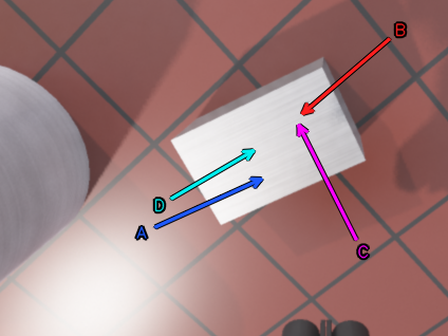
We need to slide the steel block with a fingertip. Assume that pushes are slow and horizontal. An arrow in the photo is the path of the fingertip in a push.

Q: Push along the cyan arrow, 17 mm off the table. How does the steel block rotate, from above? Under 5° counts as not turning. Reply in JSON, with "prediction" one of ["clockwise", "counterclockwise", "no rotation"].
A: {"prediction": "no rotation"}
